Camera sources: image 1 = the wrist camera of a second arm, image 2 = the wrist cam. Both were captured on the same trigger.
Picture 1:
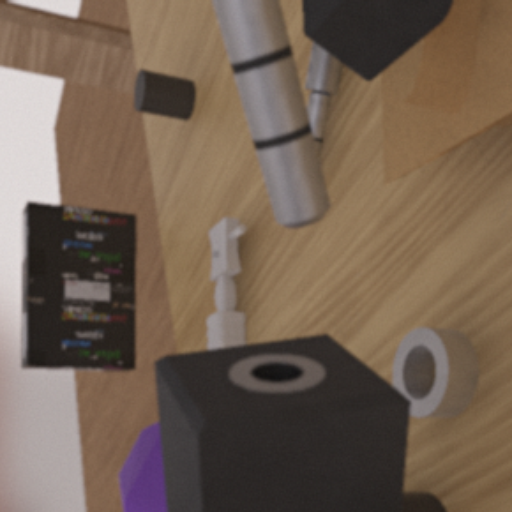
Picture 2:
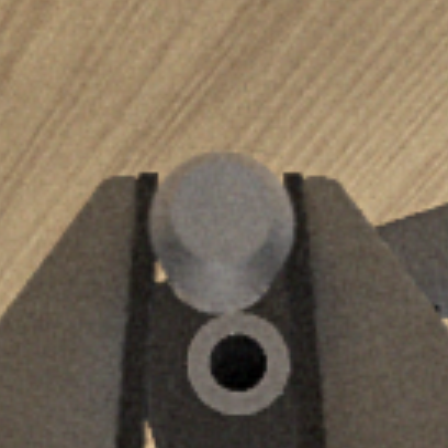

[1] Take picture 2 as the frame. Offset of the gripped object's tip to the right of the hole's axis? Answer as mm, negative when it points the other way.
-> -0.9
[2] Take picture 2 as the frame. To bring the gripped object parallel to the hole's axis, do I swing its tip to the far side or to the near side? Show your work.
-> If it were straight, the gripped object would be seen about 20° from end-on
It's seen about 4° from end-on
Its back end leans 20 - 4 = 16° to the near side, so its tip points to the far side
Final answer: Near side
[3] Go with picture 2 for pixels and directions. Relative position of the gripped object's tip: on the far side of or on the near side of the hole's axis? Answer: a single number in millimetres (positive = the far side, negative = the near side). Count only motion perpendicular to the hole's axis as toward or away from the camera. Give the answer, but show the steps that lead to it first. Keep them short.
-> Picture 2: tip at [218, 279], hole at [238, 362]
Picture 1: tip at [305, 221], hole at [277, 372]
Let g be the gap along the axis, d the offset away from picture 2's camera, and s the offset to the right in picture 2
s ≈ -0.9 mm
In picture 2 it looks 8.5 mm out along the axis: 0.29 g + 0.96 d + 0.01 s = 8.5
In picture 1 it looks 16.9 mm out along the axis: 0.92 g + 0.06 d - 0.38 s = 16.9
Solving: g = 17.8 mm, d = 3.5 mm
Final answer: 3.5
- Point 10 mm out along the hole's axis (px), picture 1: [276, 292]
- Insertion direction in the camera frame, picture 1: [0.01, 0.89, 0.45]
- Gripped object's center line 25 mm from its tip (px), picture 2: [219, 258]
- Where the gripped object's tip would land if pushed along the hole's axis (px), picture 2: [225, 333]
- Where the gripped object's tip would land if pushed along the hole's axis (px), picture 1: [303, 367]
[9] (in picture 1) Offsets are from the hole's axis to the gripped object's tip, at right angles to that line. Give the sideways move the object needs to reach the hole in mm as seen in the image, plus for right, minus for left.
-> -3.3 mm
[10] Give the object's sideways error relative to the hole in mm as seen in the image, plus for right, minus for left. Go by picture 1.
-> +3.3 mm
